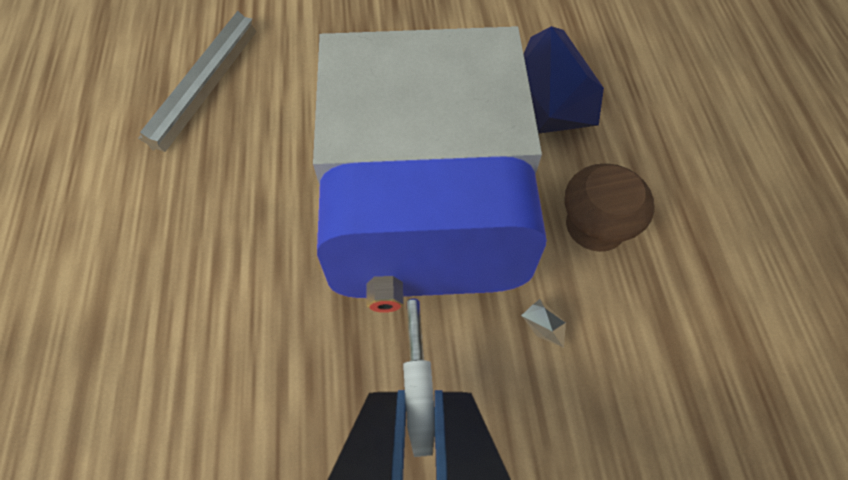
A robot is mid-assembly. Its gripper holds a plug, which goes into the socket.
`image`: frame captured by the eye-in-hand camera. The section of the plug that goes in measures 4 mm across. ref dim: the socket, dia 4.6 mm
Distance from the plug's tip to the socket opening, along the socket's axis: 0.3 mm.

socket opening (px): (385, 306)
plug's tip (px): (412, 299)
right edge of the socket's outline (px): (392, 306)
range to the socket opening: 16.5 cm
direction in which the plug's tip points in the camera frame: [-0.08, -0.92, 0.39]
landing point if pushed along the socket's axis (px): (412, 299)
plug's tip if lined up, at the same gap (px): (385, 307)

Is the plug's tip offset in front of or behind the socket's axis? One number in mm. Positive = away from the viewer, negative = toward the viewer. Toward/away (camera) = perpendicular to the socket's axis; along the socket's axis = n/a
-5.3

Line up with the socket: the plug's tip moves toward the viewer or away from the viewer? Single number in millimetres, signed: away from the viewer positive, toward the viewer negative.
+5.3

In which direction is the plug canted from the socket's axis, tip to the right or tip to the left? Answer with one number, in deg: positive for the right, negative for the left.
-2

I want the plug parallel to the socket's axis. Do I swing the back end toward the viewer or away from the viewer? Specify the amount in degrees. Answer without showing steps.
toward, 5 degrees

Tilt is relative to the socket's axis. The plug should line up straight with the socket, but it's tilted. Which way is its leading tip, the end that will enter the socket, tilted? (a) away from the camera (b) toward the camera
b
